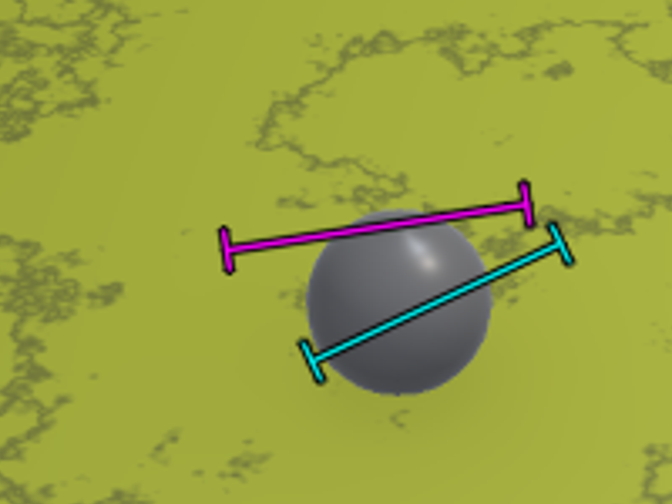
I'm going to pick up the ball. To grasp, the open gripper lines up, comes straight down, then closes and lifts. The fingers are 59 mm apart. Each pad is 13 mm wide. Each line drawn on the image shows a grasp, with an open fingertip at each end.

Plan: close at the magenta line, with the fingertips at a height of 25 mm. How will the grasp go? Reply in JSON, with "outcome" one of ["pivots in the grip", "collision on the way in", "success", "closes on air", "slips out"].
{"outcome": "slips out"}
